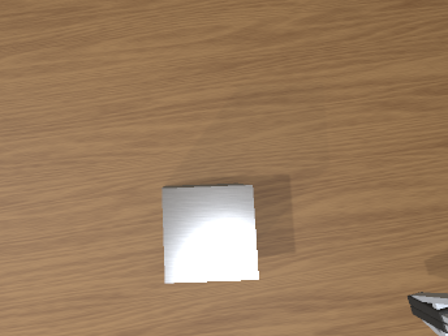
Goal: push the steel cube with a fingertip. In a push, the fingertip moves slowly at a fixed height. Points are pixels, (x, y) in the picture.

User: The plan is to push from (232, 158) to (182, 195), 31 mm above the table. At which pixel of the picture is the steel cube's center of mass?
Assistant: (205, 227)

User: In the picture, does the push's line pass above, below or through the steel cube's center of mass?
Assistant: Above it

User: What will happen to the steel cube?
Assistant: It slides, and turns counterclockwise by about 20° (seen from above).
